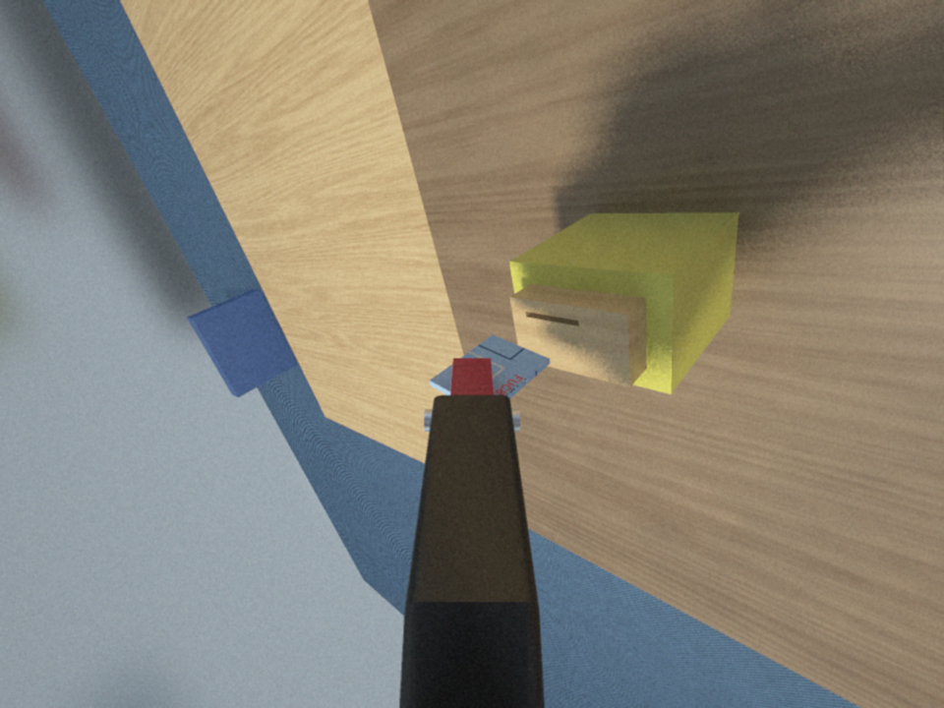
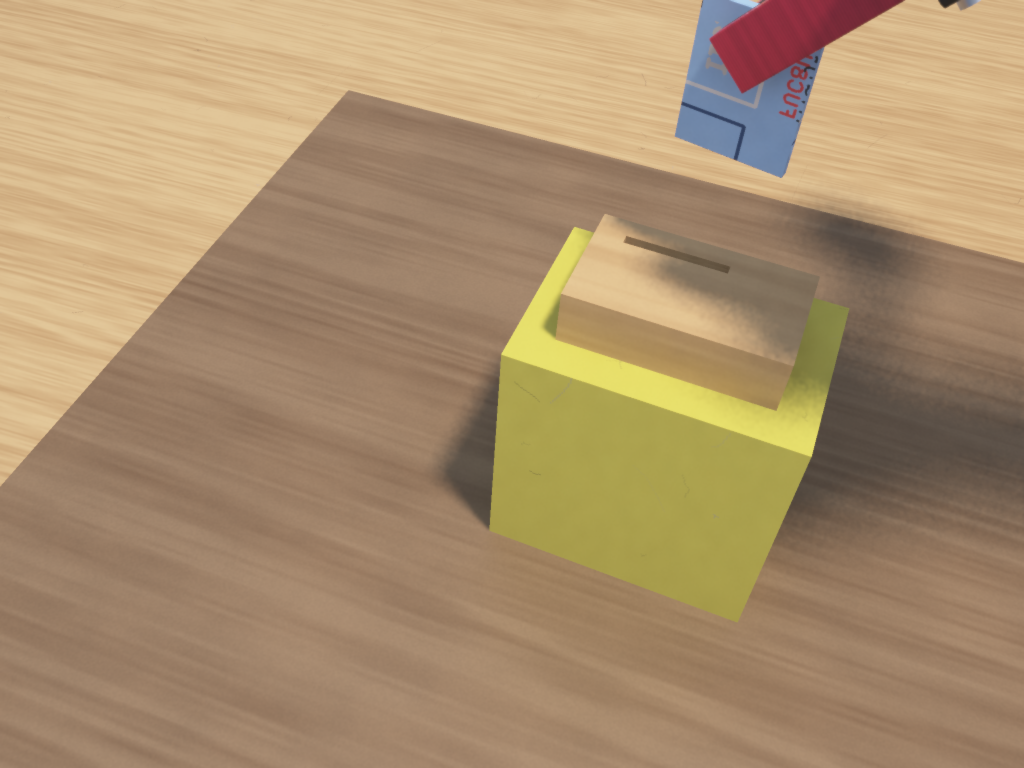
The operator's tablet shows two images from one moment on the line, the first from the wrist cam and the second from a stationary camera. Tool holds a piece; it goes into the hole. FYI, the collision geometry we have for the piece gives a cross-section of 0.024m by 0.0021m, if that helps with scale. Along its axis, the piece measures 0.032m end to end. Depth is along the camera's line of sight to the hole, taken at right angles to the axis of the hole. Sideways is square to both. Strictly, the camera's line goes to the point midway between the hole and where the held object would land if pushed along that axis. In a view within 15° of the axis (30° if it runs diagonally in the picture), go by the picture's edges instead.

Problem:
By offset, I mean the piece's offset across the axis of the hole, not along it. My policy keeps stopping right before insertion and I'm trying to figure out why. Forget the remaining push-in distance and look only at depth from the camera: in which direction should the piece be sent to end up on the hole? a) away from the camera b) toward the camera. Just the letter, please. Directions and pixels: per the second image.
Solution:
b

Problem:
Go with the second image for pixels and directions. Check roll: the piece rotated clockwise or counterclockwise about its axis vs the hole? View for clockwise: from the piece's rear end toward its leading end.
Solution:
Clockwise

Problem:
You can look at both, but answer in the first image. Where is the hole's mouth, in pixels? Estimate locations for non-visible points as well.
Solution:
x=551, y=318

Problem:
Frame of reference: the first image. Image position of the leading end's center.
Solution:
x=520, y=348

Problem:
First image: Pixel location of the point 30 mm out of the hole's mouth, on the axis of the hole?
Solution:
x=503, y=355

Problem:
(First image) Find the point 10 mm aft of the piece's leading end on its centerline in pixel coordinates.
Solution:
x=502, y=362

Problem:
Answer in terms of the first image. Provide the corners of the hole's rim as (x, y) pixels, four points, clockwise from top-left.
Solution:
x=525, y=311, x=578, y=320, x=579, y=326, x=526, y=317

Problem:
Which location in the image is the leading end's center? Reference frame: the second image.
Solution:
x=729, y=155

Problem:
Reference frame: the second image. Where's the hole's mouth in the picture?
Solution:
x=676, y=254

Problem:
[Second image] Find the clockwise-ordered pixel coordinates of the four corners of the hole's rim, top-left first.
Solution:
x=626, y=235, x=730, y=266, x=727, y=273, x=622, y=242

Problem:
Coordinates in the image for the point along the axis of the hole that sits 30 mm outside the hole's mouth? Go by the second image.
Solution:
x=702, y=141

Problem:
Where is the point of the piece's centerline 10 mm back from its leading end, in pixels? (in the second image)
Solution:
x=739, y=113

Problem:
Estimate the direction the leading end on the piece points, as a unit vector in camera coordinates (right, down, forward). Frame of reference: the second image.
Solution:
[-0.05, 0.67, 0.74]

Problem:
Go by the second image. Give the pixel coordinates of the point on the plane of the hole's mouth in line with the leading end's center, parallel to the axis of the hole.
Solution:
x=703, y=254

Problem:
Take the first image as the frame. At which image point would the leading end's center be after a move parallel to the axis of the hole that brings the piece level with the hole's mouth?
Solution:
x=562, y=314

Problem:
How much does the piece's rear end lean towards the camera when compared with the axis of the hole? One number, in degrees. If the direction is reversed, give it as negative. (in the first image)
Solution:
0
